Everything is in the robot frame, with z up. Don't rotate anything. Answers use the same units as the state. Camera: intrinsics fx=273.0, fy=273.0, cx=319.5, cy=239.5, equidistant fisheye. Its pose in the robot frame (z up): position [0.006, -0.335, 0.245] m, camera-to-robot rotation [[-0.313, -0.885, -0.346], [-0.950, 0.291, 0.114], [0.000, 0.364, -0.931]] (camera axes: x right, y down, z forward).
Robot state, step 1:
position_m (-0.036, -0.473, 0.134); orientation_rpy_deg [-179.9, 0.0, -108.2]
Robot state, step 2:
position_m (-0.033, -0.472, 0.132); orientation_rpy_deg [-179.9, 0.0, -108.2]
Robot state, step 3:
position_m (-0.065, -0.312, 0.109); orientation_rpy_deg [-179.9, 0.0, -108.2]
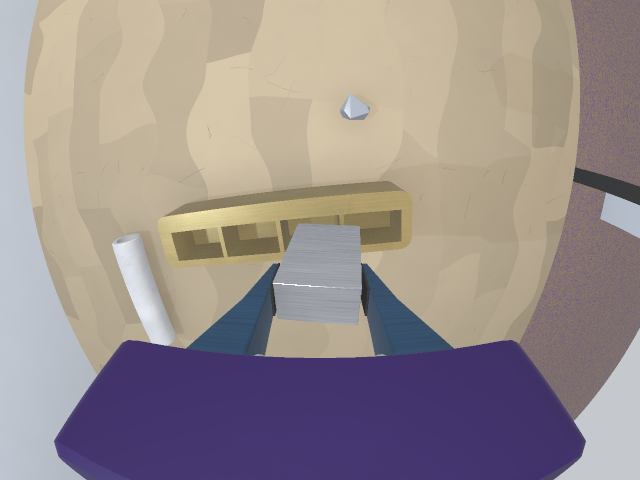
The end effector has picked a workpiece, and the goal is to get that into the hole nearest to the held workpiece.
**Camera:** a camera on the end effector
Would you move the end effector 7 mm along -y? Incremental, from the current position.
(0.000, -0.007, 0.000)
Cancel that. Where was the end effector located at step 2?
(-0.033, -0.472, 0.132)
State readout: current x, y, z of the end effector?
(-0.065, -0.312, 0.109)
